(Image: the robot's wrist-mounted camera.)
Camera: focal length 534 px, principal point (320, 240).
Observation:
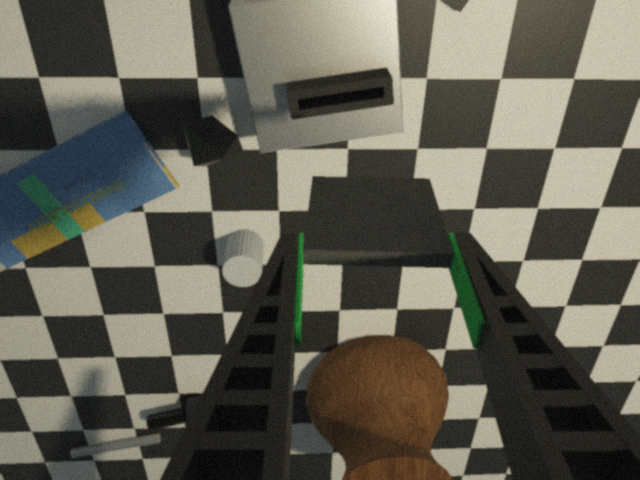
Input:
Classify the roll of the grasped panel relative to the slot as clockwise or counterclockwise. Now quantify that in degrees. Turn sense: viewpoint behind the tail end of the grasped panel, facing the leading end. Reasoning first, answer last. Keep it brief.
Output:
Across its leading end, its midline runs from (312, 182) to (429, 184)
Matched to the slot, that would run from (313, 189) to (429, 177)
So it's rolled about 8° clockwise
So: 8° clockwise

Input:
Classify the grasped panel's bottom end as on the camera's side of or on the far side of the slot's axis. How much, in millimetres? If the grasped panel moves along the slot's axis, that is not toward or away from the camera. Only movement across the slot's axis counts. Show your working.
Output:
Leading end at (370, 183), slot at (341, 98)
Gap along the axis ≈ 77.5 mm
Pushed straight in, it lands at (348, 104)
Its miss has a component of 7.7 px away from the camera
Scale that way ≈ 2.14 px/mm
Offset = 7.7 / 2.14 = 3.6 mm
So: 3.6 mm to the far side

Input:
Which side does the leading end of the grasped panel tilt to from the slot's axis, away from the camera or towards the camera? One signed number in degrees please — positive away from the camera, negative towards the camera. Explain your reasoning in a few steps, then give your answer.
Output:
If it were straight, the grasped panel would be seen about 29° from end-on
It's seen about 25° from end-on
Its tail end leans 29 - 25 = 4° towards the camera, so its leading end points away from the camera
So: +4

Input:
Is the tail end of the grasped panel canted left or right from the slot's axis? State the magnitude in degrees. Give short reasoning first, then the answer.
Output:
Leading end at (370, 183)
30 mm back along its center line: (374, 228)
If it were straight, that would be at (383, 231)
The difference has a component of 8.3 px left
At about 3.52 px/mm, that's 8.3 / 3.52 = 2.4 mm
Its tail end leans asin(2.4 / 30) = 5° that way, so its leading end points right
So: 5° left
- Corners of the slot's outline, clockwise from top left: (297, 99), (383, 86), (384, 97), (299, 110)
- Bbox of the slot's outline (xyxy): [297, 86, 384, 110]
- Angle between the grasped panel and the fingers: 5°
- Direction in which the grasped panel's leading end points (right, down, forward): [0.04, -0.52, 0.85]
